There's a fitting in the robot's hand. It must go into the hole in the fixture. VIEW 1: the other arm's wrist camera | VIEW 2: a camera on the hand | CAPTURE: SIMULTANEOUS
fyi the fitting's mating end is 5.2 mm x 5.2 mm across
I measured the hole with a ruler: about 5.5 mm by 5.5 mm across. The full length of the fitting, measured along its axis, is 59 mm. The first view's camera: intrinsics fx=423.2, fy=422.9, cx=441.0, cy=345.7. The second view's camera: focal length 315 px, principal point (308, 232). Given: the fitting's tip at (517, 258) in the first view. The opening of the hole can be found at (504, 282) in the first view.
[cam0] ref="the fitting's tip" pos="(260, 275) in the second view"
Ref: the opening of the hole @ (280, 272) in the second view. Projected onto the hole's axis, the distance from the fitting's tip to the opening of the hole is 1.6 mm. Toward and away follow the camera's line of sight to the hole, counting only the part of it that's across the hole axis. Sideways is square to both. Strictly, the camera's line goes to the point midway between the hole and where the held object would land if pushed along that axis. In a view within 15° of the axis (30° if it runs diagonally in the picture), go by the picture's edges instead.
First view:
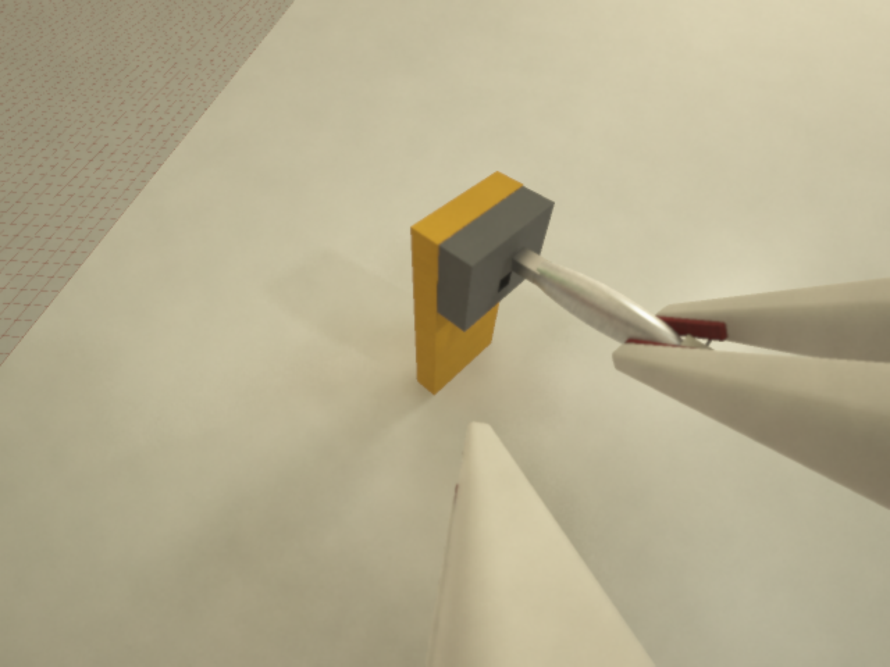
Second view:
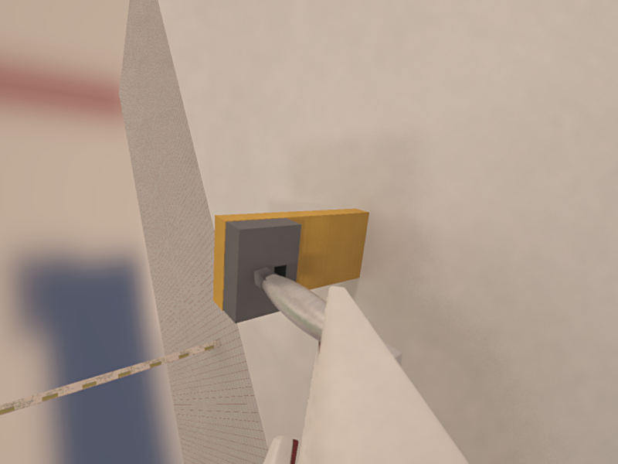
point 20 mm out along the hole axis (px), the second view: (311, 293)
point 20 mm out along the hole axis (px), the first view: (561, 318)
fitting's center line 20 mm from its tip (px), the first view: (579, 295)
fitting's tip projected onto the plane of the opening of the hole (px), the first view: (512, 255)
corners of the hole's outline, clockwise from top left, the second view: (274, 266), (286, 264), (285, 277), (273, 280)

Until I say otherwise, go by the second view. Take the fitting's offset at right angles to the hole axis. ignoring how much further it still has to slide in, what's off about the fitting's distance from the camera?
it's too close

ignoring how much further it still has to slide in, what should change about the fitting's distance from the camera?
make it farther

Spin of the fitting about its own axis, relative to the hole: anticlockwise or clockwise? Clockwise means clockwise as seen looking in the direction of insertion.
anticlockwise
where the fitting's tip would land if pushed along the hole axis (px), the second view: (258, 273)
